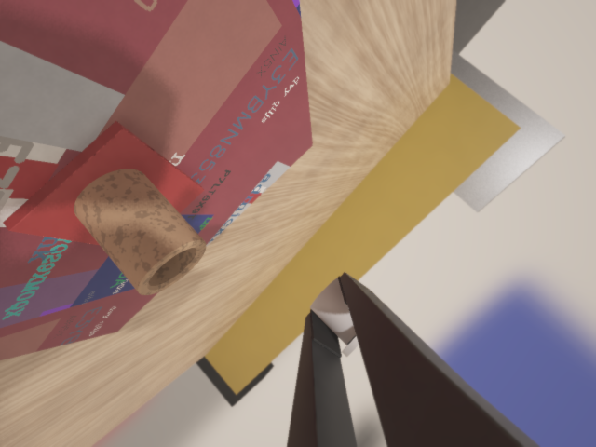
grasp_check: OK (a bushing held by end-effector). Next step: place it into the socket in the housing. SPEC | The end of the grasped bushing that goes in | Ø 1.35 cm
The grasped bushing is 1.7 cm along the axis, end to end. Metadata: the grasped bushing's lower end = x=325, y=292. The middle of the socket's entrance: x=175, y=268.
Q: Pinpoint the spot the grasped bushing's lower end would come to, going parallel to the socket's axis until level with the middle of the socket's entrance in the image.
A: x=260, y=225
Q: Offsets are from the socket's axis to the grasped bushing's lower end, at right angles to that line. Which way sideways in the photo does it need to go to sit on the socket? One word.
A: left
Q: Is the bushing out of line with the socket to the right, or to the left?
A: right
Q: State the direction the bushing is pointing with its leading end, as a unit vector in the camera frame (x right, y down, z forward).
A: [-0.69, -0.63, 0.34]
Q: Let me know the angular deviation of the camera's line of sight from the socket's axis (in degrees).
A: 71°
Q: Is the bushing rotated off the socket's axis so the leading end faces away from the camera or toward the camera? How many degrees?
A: away, 10°
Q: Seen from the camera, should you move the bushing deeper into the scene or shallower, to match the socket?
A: Shallower
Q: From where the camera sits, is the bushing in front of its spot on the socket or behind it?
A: behind
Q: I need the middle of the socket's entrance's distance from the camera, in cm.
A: 8.7 cm
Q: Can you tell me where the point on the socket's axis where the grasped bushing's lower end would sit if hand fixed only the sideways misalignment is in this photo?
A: x=257, y=364
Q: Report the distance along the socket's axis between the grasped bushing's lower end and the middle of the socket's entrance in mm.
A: 31 mm
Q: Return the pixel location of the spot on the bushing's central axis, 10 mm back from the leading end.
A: x=348, y=315
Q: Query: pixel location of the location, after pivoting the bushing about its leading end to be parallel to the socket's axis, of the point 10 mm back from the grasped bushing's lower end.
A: x=347, y=316
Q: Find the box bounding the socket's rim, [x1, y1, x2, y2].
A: [150, 249, 198, 288]
